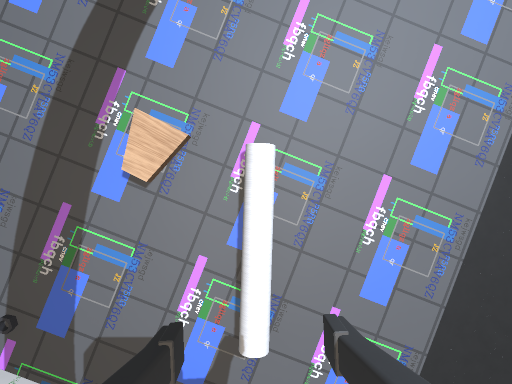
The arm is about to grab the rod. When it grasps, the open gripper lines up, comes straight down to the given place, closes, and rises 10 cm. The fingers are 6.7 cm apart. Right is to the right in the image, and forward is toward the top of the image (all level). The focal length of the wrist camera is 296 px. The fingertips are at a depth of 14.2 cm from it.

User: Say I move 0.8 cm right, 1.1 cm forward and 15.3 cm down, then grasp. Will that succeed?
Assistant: No
